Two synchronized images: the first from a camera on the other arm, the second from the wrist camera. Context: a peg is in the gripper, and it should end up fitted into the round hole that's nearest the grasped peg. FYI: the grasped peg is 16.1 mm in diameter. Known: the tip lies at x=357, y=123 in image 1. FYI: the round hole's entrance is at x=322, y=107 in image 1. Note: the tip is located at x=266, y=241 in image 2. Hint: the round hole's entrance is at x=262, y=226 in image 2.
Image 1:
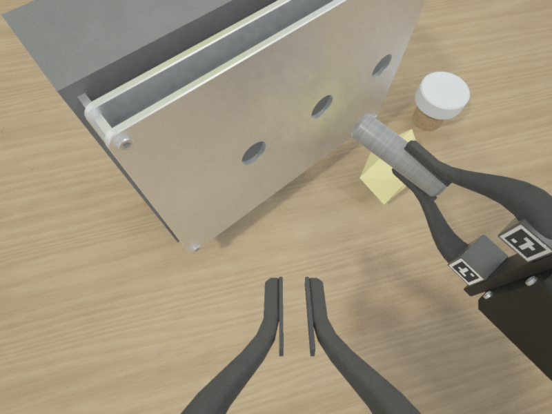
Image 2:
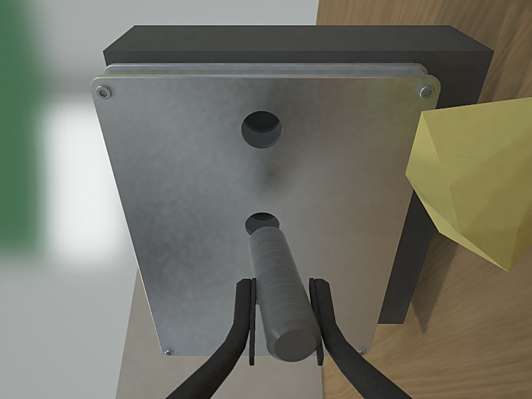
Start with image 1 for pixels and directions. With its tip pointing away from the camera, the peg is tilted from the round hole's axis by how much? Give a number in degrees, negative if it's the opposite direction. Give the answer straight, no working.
-13
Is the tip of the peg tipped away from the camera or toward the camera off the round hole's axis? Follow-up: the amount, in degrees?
13° toward
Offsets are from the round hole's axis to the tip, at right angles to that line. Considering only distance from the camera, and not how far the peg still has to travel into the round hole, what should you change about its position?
Move it closer to the camera
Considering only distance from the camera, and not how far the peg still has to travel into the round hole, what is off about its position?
It is too far from the camera
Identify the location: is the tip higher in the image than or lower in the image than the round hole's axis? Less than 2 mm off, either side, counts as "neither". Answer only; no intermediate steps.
Higher
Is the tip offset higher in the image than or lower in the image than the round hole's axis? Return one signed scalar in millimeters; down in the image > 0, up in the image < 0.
-6.4
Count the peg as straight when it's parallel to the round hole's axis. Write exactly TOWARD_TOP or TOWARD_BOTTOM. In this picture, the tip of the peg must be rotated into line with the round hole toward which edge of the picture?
TOWARD_TOP
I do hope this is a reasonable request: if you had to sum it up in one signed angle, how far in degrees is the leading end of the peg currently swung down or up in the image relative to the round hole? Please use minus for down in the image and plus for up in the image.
-5°
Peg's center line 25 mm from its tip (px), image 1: x=393, y=150
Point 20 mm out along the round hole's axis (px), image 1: x=346, y=129
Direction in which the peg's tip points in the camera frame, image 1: [-0.77, -0.62, 0.12]
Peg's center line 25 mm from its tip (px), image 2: x=276, y=275
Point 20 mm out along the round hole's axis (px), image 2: x=262, y=255
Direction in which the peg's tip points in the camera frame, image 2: [-0.13, -0.40, 0.91]
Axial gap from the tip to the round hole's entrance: 20.7 mm
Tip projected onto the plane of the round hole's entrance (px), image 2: x=266, y=210
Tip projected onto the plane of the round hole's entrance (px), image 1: x=333, y=101
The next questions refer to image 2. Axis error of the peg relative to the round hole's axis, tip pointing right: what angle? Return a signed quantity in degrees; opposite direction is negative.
-8
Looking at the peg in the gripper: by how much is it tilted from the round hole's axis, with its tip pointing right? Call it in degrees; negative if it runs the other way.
-8
